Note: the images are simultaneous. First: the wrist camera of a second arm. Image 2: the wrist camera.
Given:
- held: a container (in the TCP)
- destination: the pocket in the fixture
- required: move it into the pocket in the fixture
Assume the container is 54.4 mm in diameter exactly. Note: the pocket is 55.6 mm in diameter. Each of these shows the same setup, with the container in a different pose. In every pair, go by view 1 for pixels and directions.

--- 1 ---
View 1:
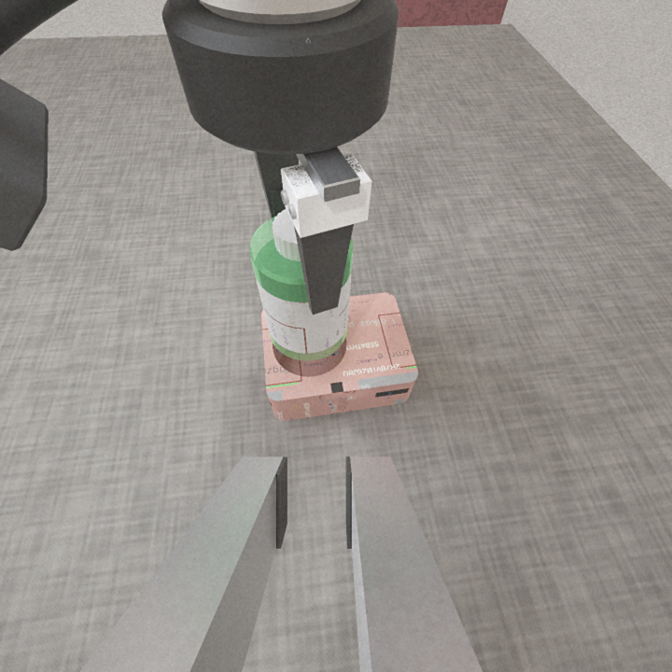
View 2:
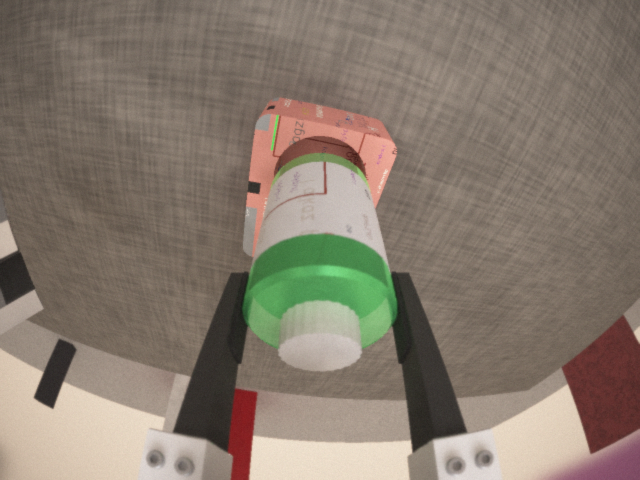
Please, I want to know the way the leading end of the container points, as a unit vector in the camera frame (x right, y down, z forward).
[-0.02, 0.54, 0.84]

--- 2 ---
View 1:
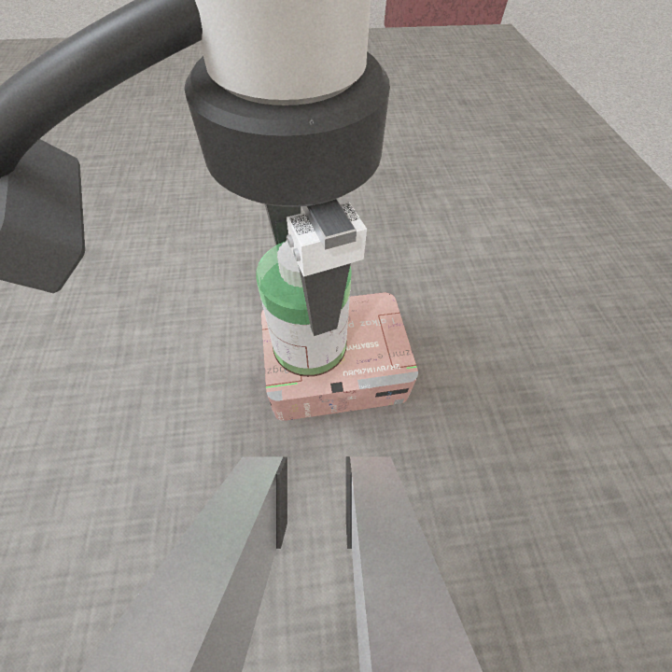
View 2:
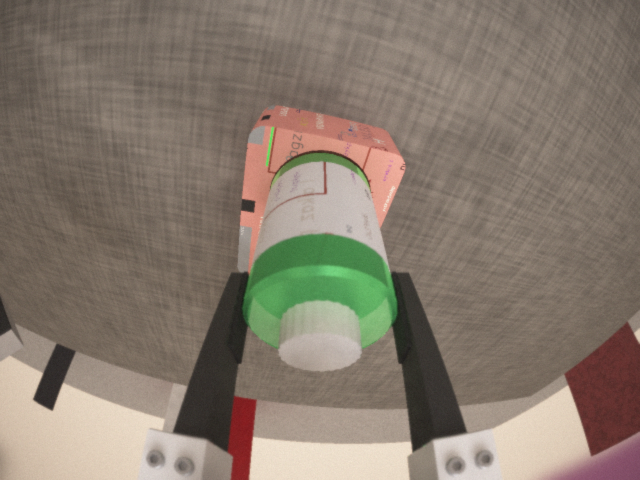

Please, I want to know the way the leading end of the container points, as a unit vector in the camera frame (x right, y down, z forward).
[-0.02, 0.54, 0.84]
